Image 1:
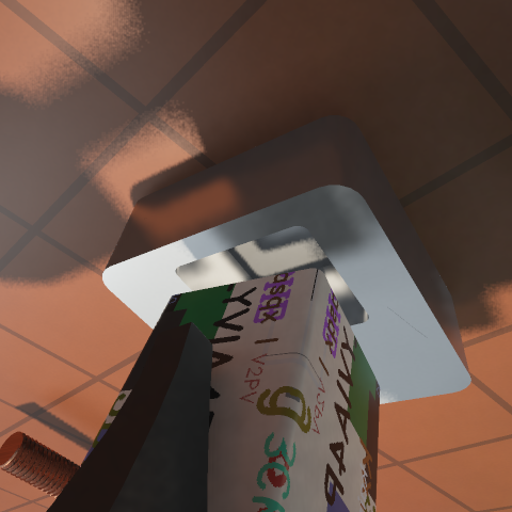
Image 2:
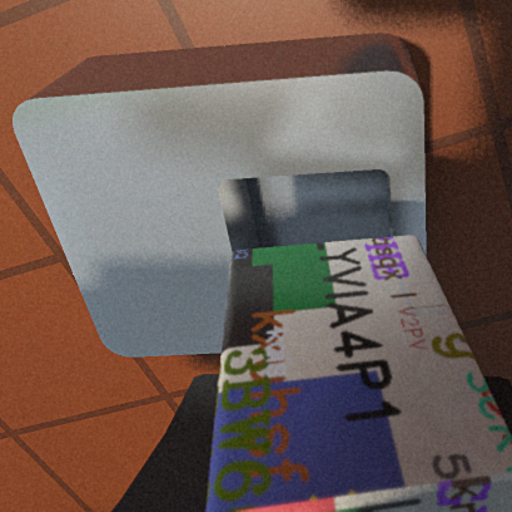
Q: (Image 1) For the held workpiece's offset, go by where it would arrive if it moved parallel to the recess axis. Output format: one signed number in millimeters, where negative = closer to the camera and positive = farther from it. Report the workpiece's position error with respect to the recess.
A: -4.1

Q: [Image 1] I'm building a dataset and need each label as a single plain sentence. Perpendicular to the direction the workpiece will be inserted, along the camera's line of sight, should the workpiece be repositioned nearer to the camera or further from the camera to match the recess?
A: It should be repositioned further from the camera.

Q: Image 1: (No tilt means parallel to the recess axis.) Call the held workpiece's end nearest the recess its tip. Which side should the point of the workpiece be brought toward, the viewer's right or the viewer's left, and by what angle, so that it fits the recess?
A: The viewer's left, 7°

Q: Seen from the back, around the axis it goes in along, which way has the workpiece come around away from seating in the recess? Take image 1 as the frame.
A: Clockwise

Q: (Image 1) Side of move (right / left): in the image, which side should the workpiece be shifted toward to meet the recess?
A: Left

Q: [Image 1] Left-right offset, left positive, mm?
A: -1.1 mm

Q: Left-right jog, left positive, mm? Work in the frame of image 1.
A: 1.1 mm

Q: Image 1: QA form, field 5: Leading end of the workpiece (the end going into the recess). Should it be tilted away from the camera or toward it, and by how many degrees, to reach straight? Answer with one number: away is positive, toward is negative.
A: -6°
